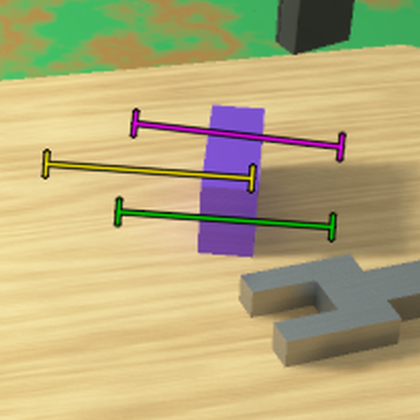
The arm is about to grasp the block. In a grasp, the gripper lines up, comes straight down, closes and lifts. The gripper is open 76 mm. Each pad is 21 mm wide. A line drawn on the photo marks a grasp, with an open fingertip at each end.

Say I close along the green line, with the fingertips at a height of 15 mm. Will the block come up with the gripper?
Yes.
